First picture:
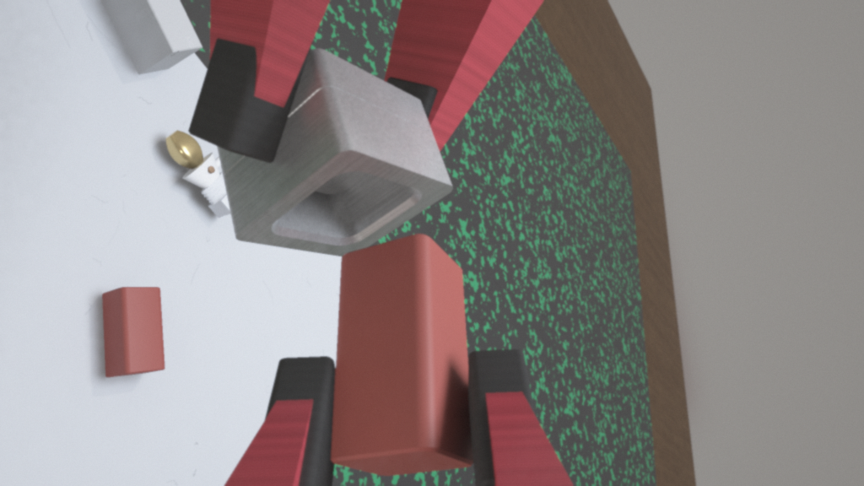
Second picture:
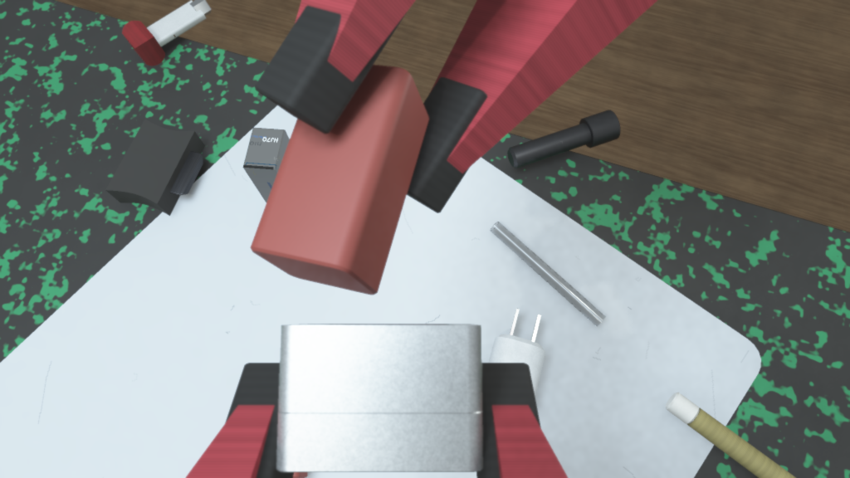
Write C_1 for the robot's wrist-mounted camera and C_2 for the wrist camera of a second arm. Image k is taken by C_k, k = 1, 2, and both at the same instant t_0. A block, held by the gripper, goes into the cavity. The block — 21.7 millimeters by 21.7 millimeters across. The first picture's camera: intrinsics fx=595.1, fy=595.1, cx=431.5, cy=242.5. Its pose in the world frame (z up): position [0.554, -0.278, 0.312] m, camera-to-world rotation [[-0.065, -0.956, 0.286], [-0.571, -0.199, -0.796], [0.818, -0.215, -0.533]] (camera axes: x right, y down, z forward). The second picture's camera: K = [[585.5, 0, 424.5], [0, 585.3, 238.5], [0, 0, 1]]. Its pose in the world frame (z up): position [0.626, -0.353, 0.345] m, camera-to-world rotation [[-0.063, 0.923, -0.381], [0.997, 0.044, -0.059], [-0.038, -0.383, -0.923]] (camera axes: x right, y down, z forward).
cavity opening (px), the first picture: [348, 212]
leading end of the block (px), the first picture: [403, 263]
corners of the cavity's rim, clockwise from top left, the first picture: [270, 230], [346, 171], [422, 195], [350, 244]
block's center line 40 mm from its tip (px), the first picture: [404, 446]
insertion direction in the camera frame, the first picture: [-0.30, -0.88, 0.37]
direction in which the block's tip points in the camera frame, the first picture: [-0.03, -0.87, 0.49]
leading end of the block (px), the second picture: [315, 274]
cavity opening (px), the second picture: [386, 324]
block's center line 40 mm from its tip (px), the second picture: [371, 103]
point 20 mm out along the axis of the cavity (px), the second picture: [387, 225]
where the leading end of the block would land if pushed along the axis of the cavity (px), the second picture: [314, 324]
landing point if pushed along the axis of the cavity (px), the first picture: [391, 224]
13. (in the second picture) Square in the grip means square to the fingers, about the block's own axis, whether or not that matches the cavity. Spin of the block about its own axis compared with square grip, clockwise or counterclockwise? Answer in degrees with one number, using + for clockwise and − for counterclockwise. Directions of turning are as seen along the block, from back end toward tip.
-24
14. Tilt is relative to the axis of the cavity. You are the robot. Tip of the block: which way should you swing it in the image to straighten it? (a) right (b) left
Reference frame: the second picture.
a
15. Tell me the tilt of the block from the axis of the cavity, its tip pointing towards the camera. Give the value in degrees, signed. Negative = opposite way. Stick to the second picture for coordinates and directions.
+6
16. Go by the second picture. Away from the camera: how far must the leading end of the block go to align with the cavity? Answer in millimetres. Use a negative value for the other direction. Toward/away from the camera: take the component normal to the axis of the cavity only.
-2
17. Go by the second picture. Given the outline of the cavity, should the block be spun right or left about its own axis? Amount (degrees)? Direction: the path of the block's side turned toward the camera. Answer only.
right, 14°
